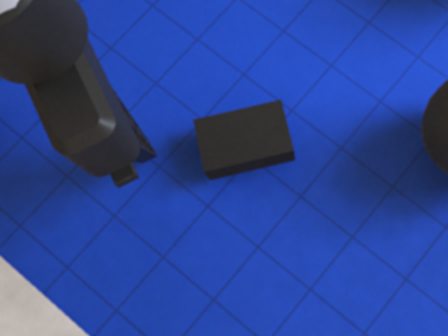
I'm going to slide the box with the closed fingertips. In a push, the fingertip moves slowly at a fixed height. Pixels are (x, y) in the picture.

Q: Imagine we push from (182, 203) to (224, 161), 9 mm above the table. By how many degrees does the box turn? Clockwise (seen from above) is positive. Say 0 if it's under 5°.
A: 0
